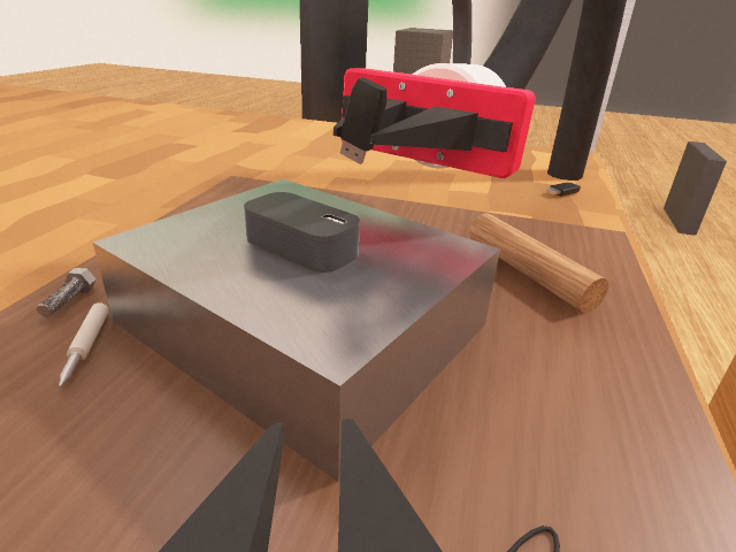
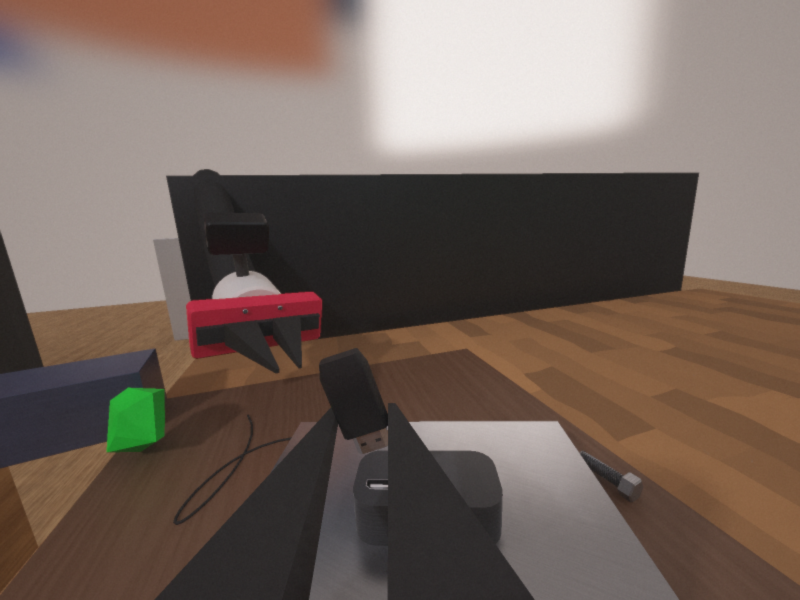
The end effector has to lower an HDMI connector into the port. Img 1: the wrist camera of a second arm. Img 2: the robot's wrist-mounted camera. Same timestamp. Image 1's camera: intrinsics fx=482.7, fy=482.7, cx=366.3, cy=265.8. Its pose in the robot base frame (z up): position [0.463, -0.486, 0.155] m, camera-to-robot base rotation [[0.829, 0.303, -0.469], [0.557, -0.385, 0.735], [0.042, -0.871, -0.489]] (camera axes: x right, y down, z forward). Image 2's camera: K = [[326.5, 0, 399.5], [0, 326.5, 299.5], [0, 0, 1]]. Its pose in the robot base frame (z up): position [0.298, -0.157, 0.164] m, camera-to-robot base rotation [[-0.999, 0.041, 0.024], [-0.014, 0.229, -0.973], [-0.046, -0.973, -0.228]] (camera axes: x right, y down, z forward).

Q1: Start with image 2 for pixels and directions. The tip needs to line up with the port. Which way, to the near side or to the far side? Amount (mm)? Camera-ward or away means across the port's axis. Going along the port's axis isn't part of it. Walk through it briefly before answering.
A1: Image 2: tip at (374, 447), port at (382, 484)
Image 1: tip at (352, 158), port at (335, 218)
Let g be the gap along the axis, d the offset away from image 2's camera, and s the offset to the right in image 2
s ≈ -2.0 mm
In image 2 it looks 13.4 mm out along the axis: 0.74 g + 0.67 d + 0.01 s = 13.4
In image 1 it looks 33.3 mm out along the axis: 0.92 g - 0.35 d + 0.2 s = 33.3
Solving: g = 31.2 mm, d = -14.4 mm
Answer: 14.4 mm to the far side

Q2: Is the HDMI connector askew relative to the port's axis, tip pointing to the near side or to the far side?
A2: Near side

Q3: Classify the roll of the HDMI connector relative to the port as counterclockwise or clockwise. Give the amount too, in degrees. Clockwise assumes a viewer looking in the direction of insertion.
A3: 6° counterclockwise

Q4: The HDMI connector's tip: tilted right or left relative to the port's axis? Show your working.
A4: Tip at (374, 447)
30 mm back along its center line: (349, 382)
If it were straight, that would be at (369, 379)
The difference has a component of 21.2 px left
At about 2.61 px/mm, that's 21.2 / 2.61 = 8.1 mm
Its upper end leans asin(8.1 / 30) = 16° that way, so its tip points right
Answer: Right

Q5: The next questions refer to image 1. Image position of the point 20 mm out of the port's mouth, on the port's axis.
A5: (335, 184)

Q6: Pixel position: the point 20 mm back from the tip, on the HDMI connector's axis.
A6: (361, 124)

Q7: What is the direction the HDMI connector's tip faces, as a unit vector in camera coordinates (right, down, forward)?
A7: [-0.26, 0.75, 0.60]

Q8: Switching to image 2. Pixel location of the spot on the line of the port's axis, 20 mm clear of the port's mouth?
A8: (379, 447)

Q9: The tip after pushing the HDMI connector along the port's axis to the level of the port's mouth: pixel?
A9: (379, 510)

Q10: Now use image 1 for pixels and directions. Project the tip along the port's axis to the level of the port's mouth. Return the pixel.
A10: (350, 211)
